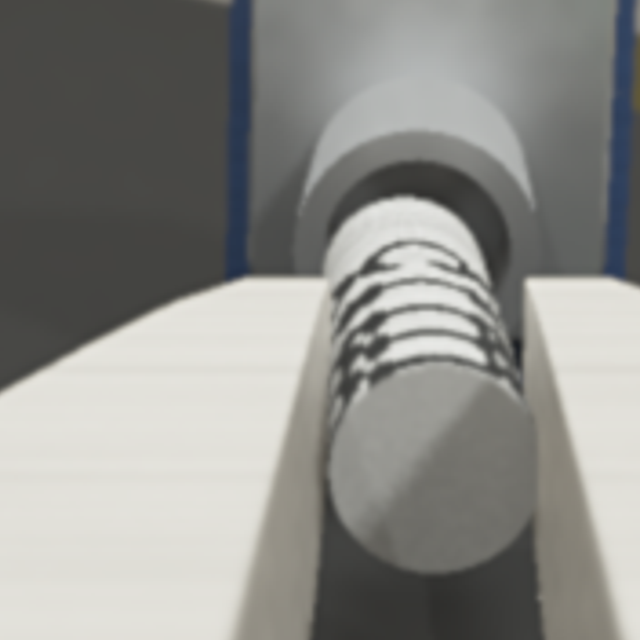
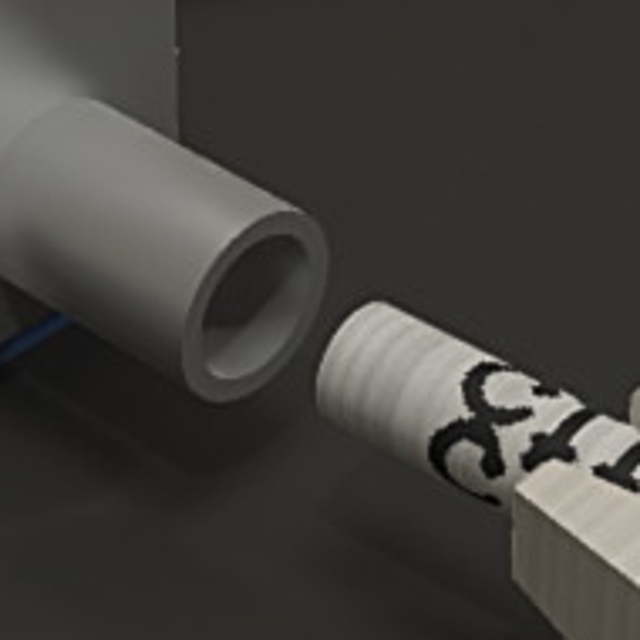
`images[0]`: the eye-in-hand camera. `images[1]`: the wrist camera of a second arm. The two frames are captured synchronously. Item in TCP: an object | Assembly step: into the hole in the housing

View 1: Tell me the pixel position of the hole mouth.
[417, 252]
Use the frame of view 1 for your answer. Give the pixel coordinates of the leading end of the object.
[403, 277]
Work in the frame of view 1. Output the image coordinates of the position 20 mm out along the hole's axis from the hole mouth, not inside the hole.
[416, 310]
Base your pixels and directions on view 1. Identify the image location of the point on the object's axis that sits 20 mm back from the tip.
[414, 344]
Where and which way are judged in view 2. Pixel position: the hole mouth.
[256, 306]
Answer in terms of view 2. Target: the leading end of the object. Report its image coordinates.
[357, 362]
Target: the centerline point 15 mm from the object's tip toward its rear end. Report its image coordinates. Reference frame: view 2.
[475, 422]
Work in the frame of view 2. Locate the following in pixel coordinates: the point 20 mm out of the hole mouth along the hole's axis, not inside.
[399, 388]
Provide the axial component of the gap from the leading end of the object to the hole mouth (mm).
15.2
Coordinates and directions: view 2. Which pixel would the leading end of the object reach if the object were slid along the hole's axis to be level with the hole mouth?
[248, 300]
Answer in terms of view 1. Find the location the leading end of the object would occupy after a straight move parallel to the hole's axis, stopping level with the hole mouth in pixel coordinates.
[405, 236]
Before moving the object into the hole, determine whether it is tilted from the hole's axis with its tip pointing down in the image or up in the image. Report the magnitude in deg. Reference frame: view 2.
2° down
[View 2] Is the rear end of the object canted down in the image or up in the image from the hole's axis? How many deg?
2° up
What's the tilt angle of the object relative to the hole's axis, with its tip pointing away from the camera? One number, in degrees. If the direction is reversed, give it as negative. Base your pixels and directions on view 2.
-2
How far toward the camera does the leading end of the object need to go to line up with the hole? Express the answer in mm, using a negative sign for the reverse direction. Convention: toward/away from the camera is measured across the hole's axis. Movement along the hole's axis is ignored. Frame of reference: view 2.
-1.8
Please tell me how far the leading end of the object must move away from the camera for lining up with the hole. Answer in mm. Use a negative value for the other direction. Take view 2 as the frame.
1.8
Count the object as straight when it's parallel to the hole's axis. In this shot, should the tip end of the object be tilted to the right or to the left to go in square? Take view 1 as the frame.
It should be tilted to the right.
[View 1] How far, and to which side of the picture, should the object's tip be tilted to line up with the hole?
3° to the right
